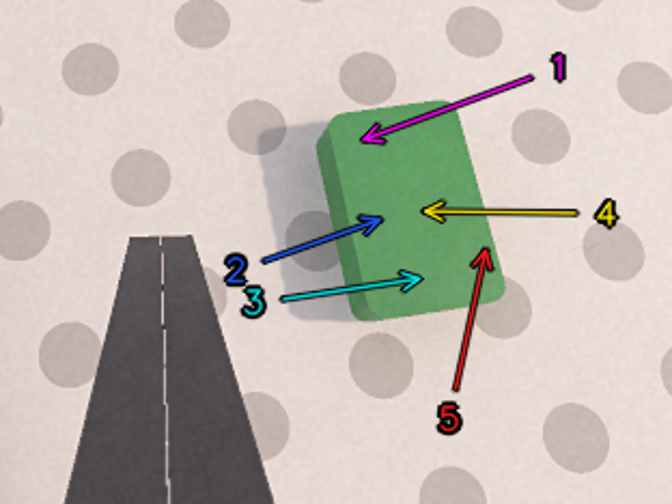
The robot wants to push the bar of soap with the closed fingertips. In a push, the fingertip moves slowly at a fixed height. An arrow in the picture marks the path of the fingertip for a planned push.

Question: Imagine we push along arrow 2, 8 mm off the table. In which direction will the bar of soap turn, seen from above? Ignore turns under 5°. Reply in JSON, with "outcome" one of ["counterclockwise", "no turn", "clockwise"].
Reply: {"outcome": "no turn"}
